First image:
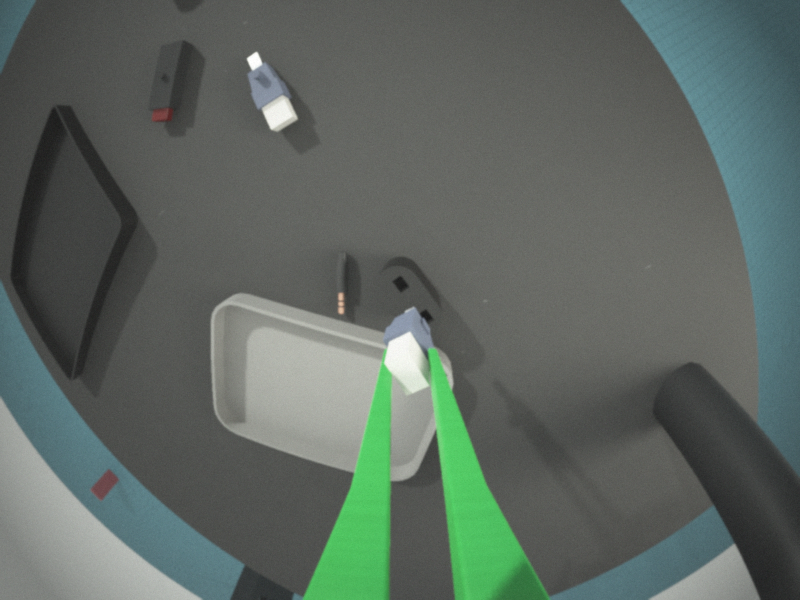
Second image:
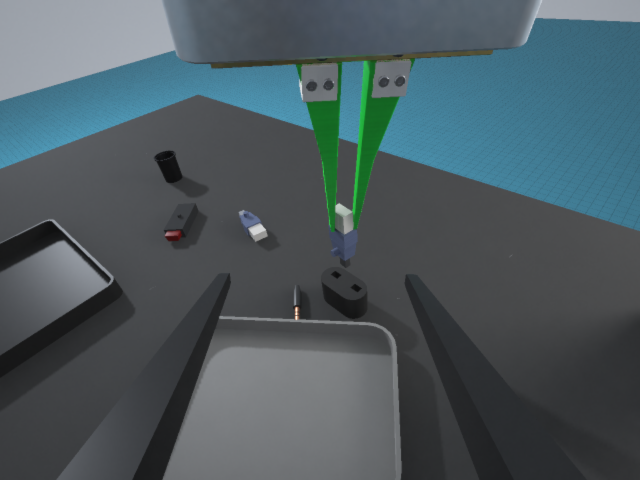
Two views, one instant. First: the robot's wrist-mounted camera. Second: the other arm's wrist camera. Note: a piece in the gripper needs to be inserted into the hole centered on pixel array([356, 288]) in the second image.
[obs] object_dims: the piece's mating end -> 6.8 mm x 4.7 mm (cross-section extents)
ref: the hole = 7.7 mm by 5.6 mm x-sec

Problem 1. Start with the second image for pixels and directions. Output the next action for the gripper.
Roll the piece 6.5° counterclockwise, as seen from its tail end. Move the piece 7.3 mm right and 7.9 mm towards the camera. Then guide it straight in.
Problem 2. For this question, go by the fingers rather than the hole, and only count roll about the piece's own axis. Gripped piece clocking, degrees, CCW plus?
+30.5°
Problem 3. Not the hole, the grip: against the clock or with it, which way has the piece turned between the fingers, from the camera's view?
against
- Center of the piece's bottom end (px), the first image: x=413, y=314
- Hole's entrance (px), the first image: x=425, y=317
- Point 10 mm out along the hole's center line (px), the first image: x=425, y=324
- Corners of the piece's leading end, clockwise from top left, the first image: x=405, y=310, x=414, y=306, x=421, y=318, x=412, y=322
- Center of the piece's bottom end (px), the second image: x=345, y=264
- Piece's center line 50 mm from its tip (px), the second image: x=341, y=213
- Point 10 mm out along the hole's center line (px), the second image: x=355, y=279
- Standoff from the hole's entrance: 19.0 mm
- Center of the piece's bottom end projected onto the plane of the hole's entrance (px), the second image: x=346, y=281
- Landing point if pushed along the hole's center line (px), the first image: x=414, y=301
